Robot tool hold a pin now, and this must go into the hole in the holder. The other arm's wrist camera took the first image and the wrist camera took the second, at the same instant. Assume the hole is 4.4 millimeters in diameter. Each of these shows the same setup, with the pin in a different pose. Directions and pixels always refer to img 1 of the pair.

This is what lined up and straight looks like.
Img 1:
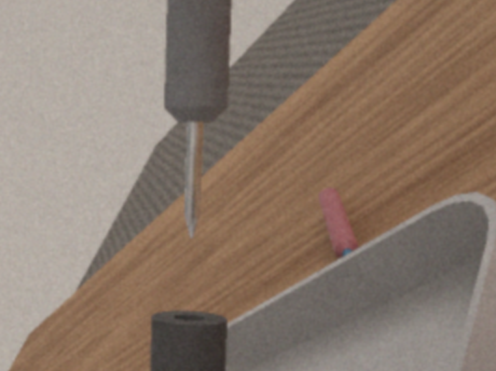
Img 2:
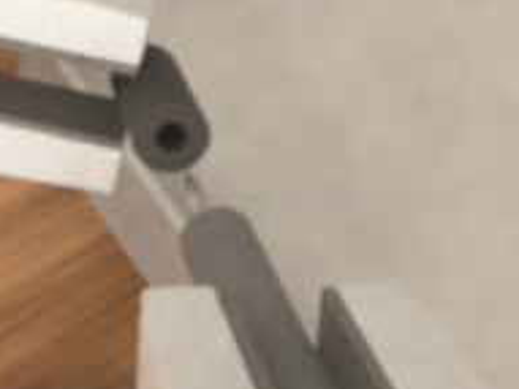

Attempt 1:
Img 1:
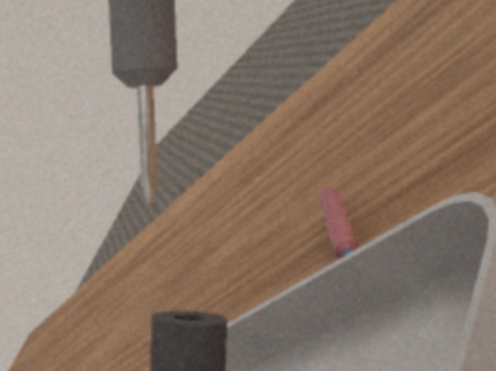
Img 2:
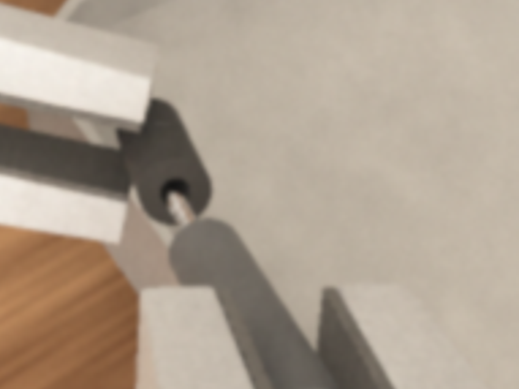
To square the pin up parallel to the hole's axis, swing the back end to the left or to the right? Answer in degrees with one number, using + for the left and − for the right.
-4
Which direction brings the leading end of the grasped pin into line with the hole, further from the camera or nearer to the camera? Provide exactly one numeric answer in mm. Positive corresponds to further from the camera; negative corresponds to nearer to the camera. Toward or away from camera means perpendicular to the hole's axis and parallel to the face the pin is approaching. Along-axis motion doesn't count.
6.3
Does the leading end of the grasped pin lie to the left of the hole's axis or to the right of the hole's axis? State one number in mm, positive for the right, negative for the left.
-5.6
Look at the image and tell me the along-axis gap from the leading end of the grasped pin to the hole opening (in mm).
16.1 mm
